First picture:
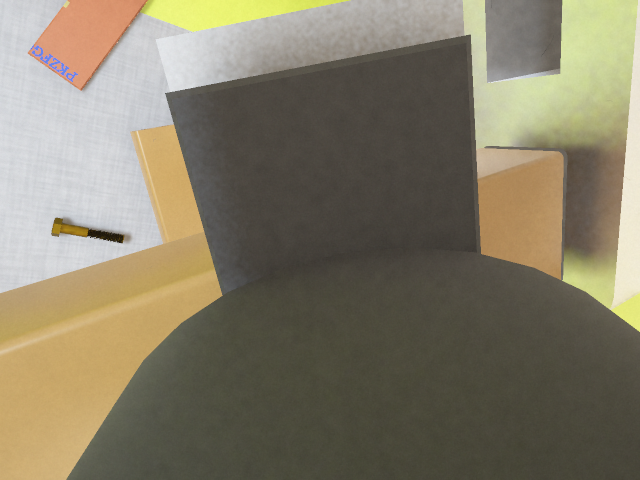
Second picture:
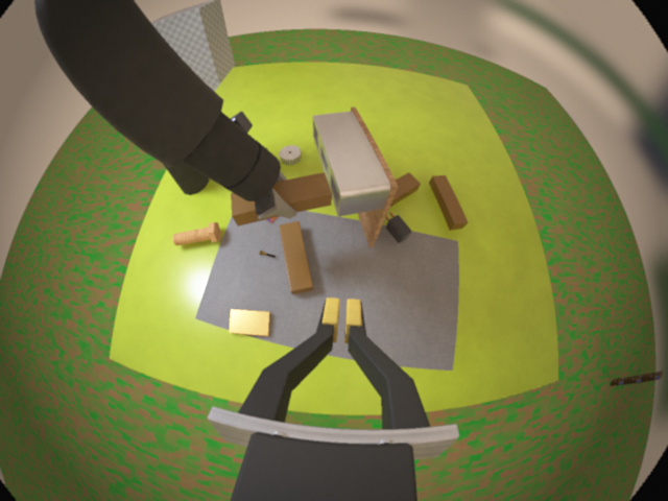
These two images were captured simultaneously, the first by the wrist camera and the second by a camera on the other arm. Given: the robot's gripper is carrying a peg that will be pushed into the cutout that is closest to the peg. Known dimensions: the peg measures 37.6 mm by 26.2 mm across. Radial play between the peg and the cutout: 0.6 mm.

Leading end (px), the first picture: (516, 217)
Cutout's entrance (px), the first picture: (520, 212)
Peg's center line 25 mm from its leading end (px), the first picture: (448, 245)
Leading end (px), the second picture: (327, 188)
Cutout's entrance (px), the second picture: (334, 191)
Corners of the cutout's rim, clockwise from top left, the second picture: (331, 173), (338, 196), (337, 208), (330, 186)
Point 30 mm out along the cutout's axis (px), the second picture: (312, 195)
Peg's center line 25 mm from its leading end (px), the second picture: (309, 192)
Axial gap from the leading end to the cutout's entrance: 0.86 cm
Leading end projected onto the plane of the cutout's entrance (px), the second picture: (334, 187)
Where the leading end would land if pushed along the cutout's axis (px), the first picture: (537, 209)
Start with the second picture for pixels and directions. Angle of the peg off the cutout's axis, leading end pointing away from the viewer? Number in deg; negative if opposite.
0
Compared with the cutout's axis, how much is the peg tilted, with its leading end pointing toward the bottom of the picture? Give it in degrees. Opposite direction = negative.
-1
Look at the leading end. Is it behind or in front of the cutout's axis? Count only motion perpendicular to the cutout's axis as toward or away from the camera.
In front
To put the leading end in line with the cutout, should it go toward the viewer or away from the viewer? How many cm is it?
0.32 cm away
